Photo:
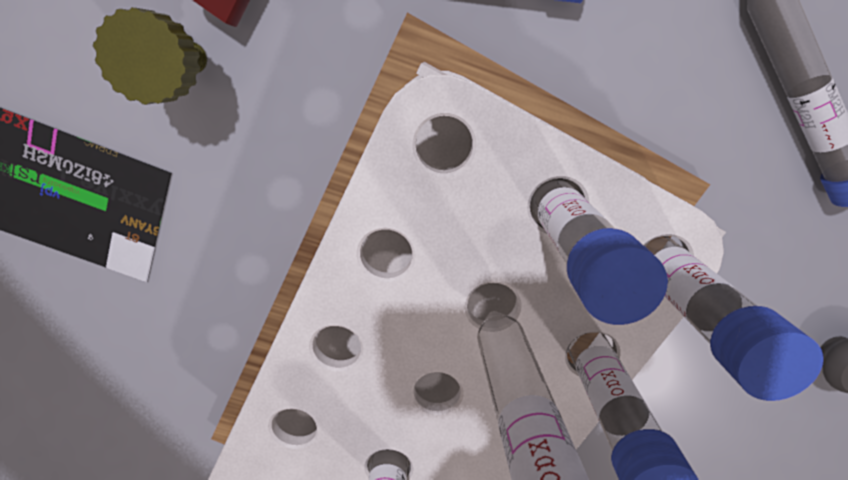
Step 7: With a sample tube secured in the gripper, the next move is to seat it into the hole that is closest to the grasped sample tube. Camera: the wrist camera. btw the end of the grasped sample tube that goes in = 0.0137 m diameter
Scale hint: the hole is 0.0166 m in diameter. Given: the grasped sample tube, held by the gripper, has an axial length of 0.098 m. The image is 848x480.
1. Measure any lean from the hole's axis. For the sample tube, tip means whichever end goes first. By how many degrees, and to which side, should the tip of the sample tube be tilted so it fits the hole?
3° to the right
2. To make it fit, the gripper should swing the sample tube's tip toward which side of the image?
Right
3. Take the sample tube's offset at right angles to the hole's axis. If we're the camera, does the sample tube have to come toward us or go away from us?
toward us
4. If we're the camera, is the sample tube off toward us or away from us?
away from us
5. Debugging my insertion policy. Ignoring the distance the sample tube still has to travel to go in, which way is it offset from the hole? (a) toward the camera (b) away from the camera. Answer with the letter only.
b
